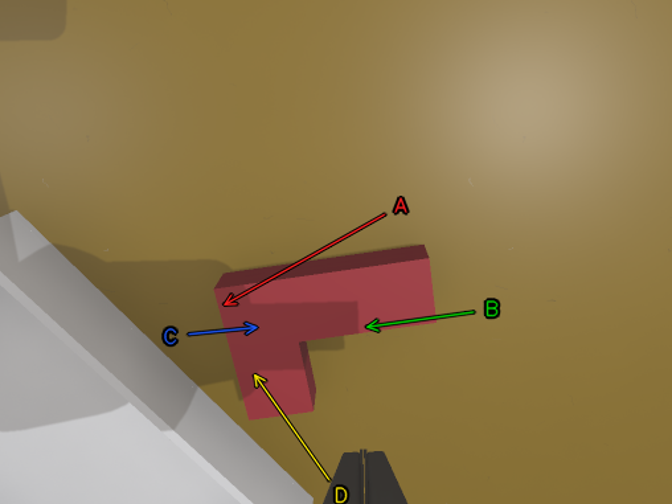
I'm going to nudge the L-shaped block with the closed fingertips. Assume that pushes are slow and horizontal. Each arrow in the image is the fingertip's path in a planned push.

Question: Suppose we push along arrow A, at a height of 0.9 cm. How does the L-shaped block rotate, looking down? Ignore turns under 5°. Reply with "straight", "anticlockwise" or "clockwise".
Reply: anticlockwise
